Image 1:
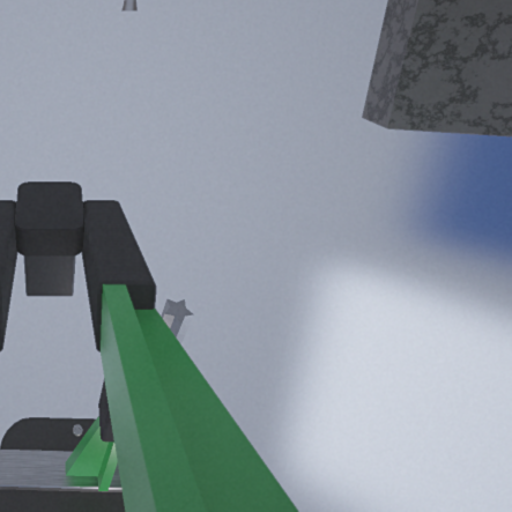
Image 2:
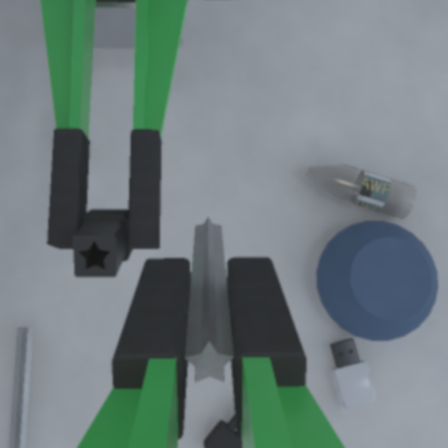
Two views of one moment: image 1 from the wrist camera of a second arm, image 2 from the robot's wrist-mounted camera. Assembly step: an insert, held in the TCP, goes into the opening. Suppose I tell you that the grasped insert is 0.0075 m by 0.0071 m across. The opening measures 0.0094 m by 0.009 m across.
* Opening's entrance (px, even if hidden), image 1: [49, 275]
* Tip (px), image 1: [178, 309]
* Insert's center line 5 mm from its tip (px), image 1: [174, 320]
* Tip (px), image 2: [208, 229]
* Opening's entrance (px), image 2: [94, 256]
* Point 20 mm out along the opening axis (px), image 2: [79, 282]
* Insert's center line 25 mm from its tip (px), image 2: [208, 260]
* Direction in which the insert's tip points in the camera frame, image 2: [-0.02, -0.25, 0.97]
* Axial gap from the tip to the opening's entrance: 0.0021 m
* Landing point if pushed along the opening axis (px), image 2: [208, 227]
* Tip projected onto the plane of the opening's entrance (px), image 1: [180, 305]
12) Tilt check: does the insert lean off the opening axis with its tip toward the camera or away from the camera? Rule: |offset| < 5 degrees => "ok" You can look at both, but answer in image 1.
ok
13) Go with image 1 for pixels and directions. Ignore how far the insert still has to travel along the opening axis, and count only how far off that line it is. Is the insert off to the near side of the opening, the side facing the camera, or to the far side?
near
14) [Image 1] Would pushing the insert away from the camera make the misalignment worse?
No
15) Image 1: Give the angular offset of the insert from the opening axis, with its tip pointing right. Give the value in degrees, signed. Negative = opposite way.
1
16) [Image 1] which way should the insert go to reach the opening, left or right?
left
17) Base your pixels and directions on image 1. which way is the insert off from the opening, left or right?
right
